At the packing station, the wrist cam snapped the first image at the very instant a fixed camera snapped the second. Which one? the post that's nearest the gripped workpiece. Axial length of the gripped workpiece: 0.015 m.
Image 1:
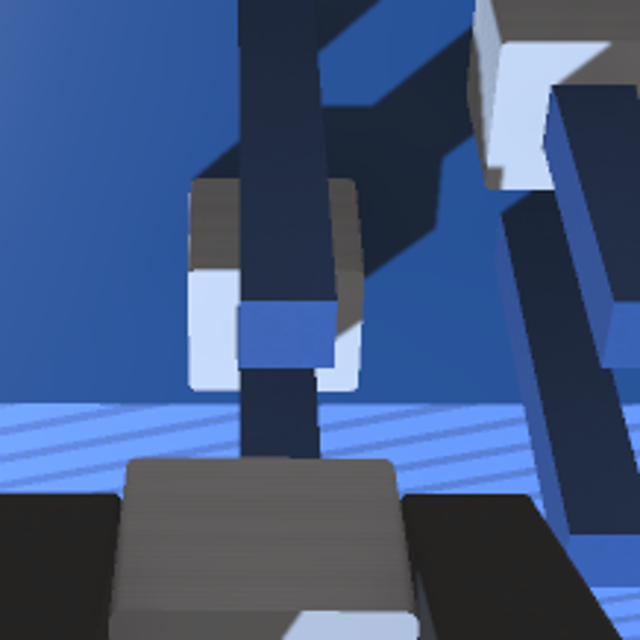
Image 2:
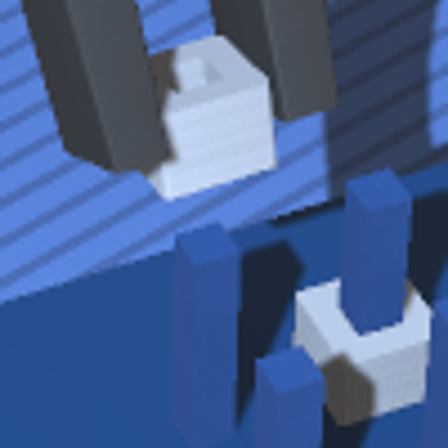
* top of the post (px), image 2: [207, 243]
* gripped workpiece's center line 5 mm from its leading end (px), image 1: [260, 615]
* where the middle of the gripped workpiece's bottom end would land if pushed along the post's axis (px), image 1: [256, 347]
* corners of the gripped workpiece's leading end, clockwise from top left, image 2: [118, 151], [228, 117], [279, 167], [166, 202]
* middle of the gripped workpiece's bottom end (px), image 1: [259, 564]
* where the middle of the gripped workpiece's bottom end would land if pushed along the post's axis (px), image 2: [196, 254]
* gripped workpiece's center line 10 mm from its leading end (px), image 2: [191, 102]

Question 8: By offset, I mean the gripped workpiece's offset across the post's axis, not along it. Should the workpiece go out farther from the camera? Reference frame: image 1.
No

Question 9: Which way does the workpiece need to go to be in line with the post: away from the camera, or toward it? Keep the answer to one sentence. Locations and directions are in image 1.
It needs to go toward the camera.
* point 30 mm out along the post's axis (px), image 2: [210, 103]
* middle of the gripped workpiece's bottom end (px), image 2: [198, 159]
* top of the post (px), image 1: [287, 335]

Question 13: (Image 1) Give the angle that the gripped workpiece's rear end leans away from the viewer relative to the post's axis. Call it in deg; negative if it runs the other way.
-14.3

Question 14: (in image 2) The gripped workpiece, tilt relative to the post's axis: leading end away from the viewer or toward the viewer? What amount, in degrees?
toward, 12.8 deg

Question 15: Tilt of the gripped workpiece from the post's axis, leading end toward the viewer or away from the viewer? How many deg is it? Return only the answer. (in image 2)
toward, 12.8 deg
